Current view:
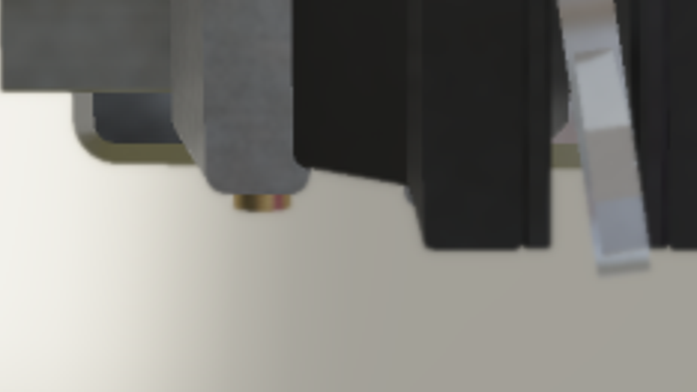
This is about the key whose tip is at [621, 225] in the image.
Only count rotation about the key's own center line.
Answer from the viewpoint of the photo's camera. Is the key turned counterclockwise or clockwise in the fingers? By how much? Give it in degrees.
8 degrees counterclockwise
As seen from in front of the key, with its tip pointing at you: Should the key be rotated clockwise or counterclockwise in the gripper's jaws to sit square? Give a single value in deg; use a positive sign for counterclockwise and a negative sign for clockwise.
-8
